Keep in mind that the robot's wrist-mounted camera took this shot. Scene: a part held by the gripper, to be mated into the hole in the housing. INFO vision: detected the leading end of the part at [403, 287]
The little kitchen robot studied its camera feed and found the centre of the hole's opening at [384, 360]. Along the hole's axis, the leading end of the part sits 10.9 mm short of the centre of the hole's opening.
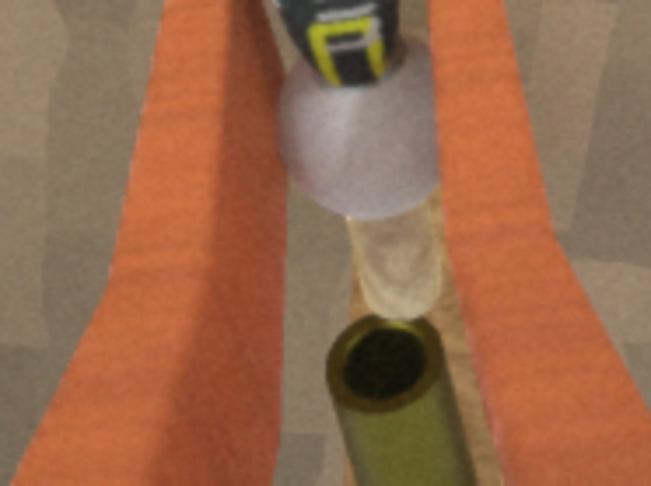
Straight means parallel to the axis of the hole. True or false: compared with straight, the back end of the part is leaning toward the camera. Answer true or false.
true
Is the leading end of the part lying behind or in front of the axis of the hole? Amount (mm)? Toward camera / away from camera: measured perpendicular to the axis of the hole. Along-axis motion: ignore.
In front, 3.4 mm
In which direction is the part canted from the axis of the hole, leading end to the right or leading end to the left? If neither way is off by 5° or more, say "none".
none
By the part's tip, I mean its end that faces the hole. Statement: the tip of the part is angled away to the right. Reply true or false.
false
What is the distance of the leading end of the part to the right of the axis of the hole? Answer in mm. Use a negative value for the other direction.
+3.2
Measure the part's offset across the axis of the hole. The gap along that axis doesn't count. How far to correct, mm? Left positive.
3.2 mm
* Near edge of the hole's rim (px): [393, 394]
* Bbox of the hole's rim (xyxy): [343, 324, 425, 397]
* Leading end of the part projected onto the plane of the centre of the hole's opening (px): [427, 378]
